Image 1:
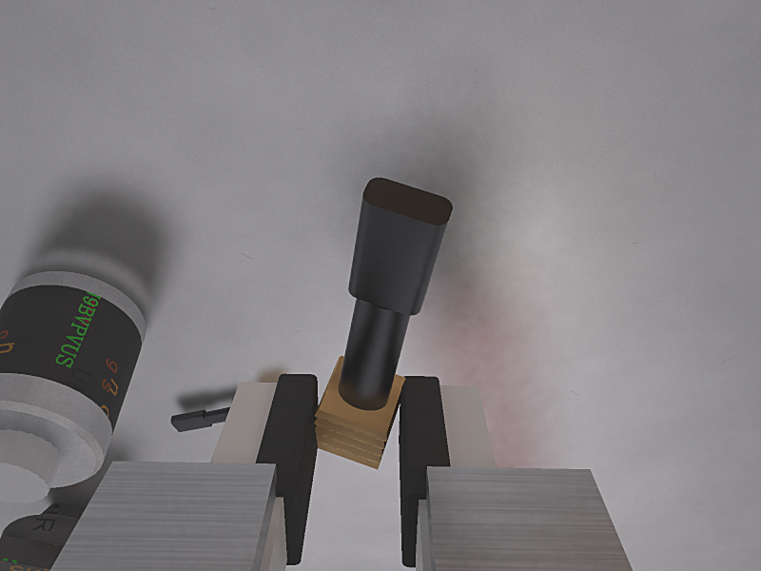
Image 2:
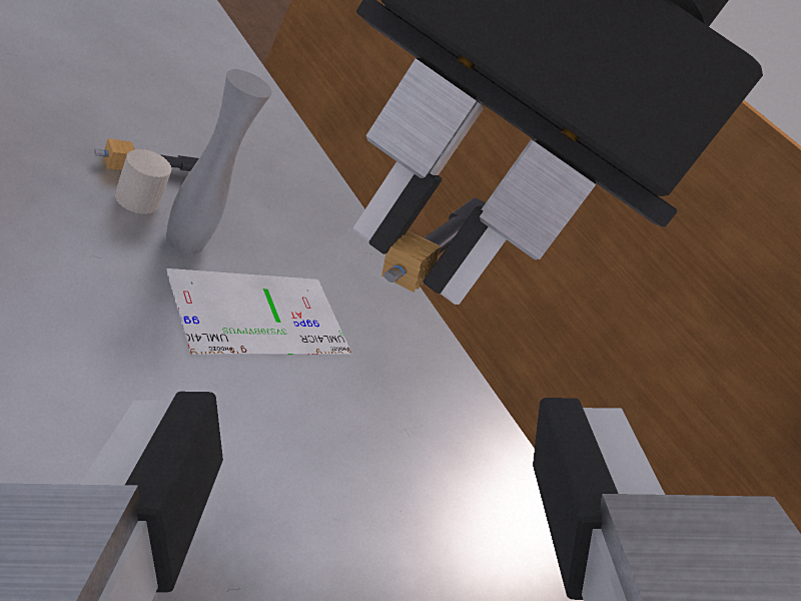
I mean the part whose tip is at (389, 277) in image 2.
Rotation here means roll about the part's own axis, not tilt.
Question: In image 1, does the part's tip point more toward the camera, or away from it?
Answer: Away

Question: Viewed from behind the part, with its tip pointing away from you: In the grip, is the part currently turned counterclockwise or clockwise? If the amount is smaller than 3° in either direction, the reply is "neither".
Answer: Clockwise
